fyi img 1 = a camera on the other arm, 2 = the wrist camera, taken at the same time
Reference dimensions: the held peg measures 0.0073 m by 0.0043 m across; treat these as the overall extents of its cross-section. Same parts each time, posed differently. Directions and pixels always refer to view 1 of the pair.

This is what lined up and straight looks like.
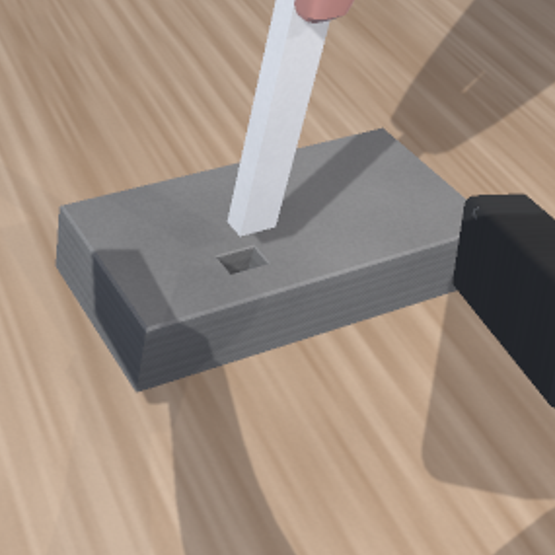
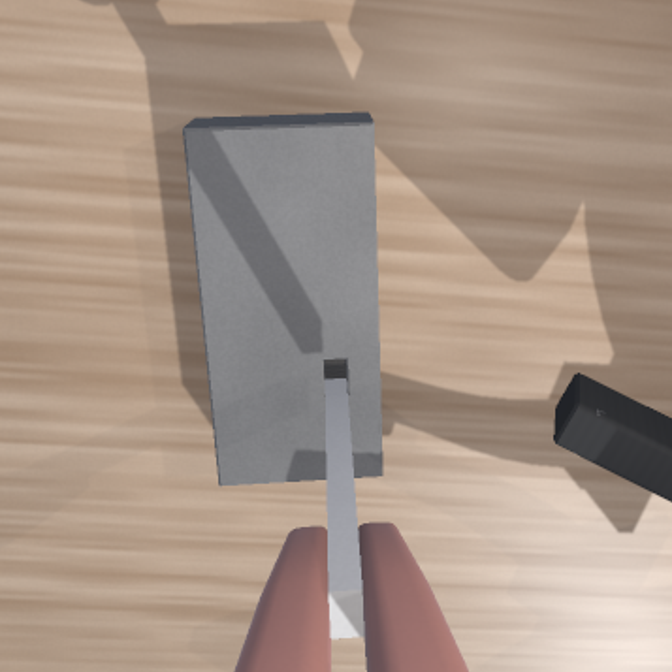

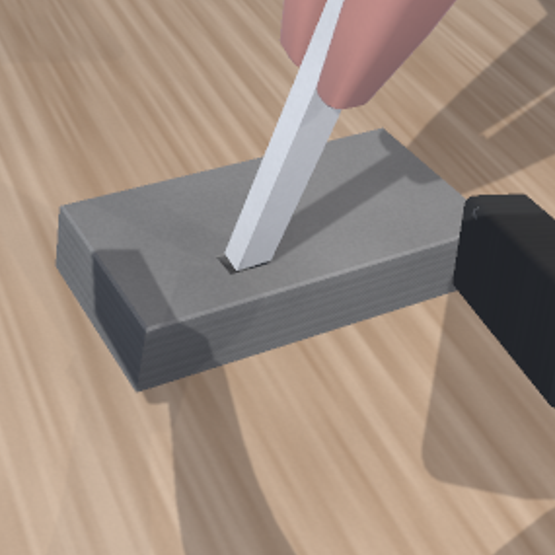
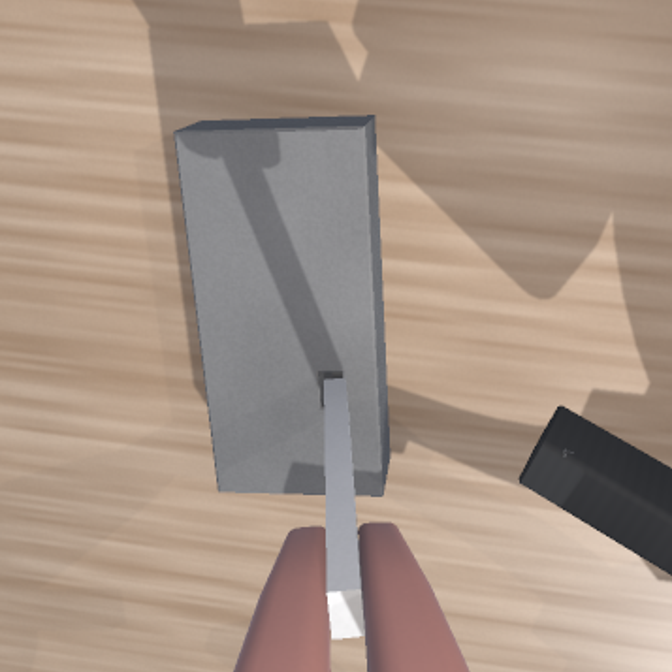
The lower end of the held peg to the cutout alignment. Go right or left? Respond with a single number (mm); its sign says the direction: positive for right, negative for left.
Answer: -1

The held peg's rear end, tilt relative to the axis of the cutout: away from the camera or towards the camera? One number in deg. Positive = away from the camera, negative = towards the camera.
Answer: -8

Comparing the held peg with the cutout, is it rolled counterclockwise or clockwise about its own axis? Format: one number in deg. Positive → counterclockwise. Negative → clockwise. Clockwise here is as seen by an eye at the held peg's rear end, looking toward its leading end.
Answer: 1

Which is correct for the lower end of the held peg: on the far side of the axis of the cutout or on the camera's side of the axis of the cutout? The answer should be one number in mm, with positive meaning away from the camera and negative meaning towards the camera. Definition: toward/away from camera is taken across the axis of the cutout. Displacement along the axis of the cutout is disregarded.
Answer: -1

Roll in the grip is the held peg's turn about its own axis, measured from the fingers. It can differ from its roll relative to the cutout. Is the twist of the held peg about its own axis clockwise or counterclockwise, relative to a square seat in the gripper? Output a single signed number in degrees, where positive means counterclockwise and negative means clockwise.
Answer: 3
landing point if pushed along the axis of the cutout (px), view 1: [245, 264]
